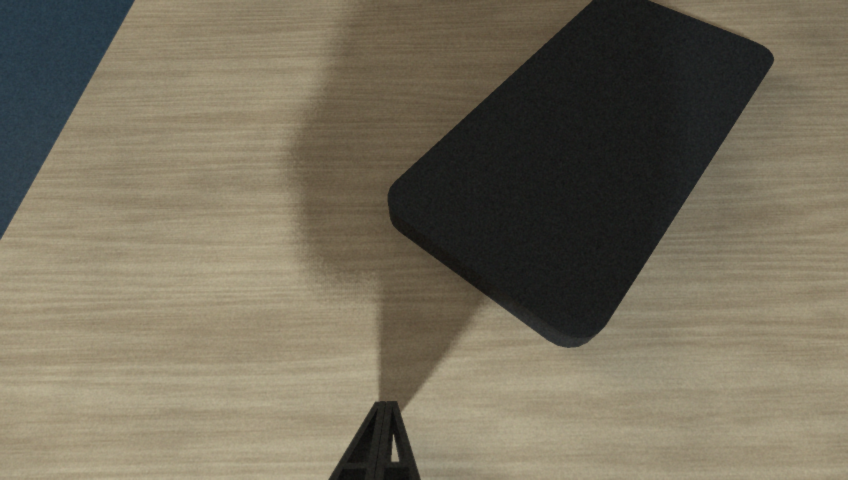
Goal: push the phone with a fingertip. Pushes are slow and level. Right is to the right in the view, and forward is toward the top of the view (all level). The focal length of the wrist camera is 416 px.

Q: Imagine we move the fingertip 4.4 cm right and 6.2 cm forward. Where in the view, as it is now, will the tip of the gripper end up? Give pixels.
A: (524, 215)

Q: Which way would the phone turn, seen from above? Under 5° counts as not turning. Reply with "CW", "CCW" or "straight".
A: straight

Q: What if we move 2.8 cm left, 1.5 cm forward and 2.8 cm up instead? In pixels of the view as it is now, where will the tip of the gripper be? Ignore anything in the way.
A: (253, 326)
